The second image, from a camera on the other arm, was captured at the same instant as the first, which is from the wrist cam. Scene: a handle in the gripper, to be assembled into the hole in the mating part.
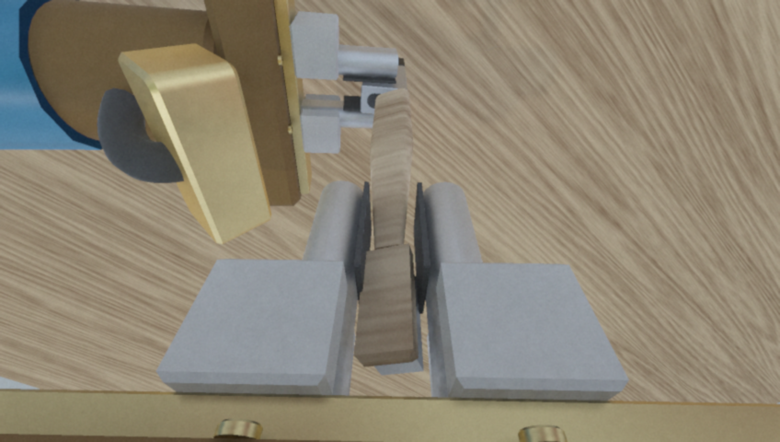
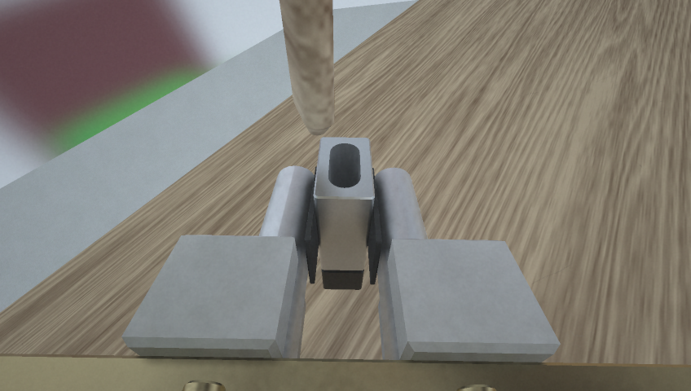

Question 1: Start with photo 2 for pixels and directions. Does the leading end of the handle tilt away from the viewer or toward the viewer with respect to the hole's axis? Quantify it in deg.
away, 1 deg
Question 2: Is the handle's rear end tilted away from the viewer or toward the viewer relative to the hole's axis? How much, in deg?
toward, 1 deg
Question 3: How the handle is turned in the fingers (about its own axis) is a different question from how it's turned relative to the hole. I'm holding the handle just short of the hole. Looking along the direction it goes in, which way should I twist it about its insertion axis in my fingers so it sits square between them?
Clockwise
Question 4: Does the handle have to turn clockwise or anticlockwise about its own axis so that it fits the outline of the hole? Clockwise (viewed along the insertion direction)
clockwise
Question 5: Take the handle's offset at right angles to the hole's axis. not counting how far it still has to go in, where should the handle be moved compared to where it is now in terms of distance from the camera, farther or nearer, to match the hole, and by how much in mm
nearer, 4.3 mm
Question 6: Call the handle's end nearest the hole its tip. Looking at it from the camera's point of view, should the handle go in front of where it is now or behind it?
front
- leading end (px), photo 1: [392, 95]
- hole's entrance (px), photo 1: [383, 101]
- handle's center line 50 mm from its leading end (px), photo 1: [391, 151]
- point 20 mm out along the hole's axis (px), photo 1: [383, 119]
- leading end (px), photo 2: [314, 123]
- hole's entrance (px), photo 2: [344, 163]
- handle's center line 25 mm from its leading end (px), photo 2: [304, 2]
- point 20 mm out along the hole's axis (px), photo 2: [346, 90]
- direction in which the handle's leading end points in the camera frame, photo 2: [-0.01, 0.67, 0.74]
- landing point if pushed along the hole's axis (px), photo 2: [316, 153]
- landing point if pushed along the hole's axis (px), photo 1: [392, 87]
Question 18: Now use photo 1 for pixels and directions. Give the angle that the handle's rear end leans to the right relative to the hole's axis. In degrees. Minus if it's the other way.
-1
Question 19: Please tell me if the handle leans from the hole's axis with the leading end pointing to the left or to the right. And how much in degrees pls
right, 1 deg
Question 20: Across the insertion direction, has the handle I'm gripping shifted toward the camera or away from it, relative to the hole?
It has shifted toward the camera.
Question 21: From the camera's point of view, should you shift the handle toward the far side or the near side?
The far side
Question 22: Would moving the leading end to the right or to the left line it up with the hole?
left
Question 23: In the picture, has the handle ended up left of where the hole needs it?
No
